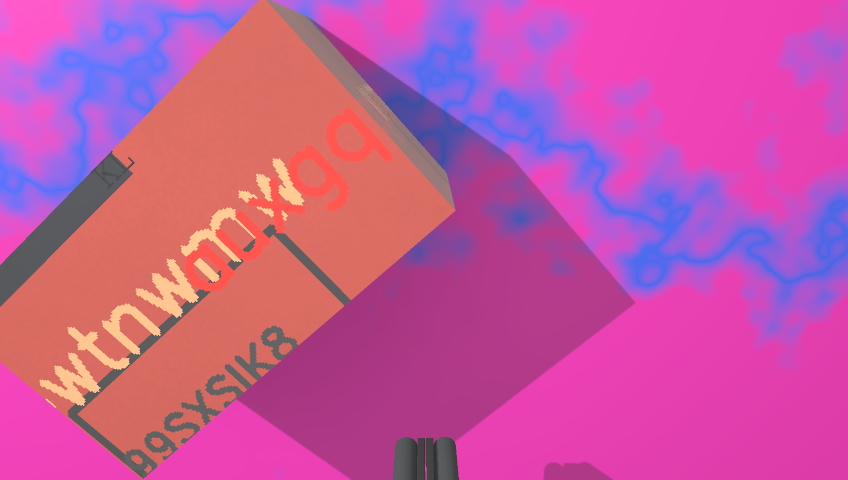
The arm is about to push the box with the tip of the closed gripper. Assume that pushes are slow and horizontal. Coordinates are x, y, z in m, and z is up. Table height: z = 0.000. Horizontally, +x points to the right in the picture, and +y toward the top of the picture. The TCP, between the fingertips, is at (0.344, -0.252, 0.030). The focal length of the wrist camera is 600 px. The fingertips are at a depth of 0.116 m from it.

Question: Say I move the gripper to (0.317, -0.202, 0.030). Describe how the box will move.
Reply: It slides, and turns counterclockwise by about 30° (seen from above).

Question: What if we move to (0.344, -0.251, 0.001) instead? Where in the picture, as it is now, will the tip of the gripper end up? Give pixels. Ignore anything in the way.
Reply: (425, 392)
